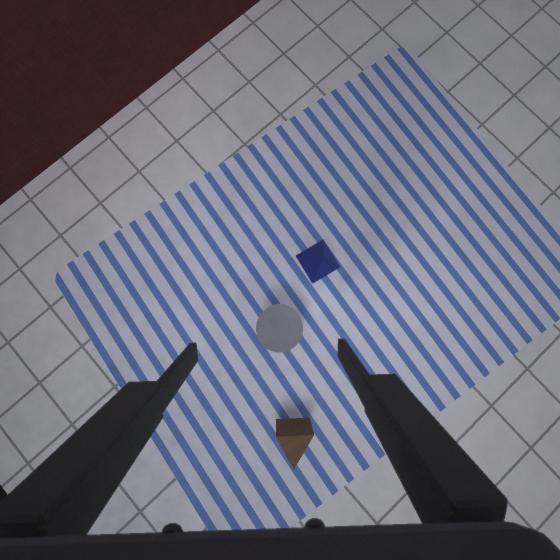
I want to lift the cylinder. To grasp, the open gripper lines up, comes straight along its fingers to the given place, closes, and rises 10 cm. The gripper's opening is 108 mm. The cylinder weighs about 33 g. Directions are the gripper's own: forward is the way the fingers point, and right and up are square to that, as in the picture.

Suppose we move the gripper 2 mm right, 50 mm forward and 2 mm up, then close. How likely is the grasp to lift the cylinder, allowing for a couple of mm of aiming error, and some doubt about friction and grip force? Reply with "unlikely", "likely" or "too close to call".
likely

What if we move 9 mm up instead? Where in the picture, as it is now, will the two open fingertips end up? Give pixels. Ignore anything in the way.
(196, 340) and (337, 336)

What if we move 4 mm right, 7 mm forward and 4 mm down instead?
(206, 351) and (340, 347)

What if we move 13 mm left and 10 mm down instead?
(182, 364) and (321, 360)

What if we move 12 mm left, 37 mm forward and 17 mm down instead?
(201, 348) and (314, 345)
